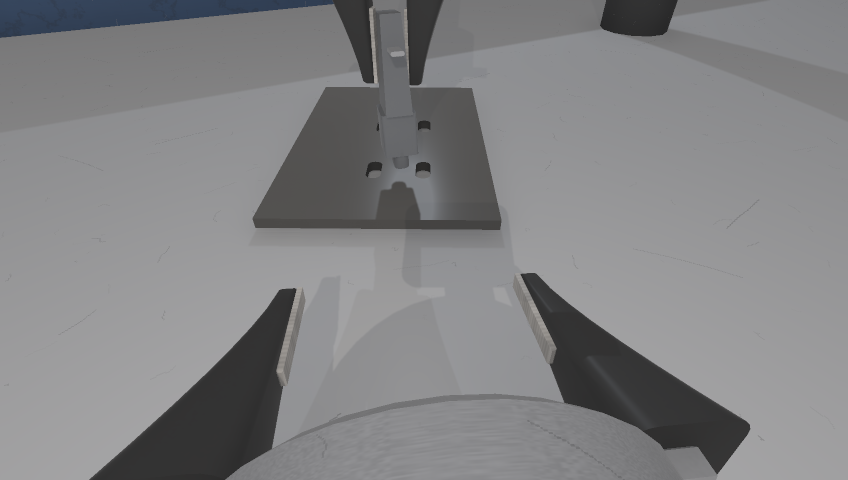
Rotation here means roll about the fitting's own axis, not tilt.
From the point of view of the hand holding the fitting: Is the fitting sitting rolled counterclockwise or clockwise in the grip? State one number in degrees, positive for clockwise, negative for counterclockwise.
-19.2
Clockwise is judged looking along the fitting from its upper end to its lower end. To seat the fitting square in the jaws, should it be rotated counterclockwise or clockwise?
clockwise
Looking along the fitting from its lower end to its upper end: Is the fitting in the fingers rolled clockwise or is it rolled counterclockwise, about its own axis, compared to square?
clockwise
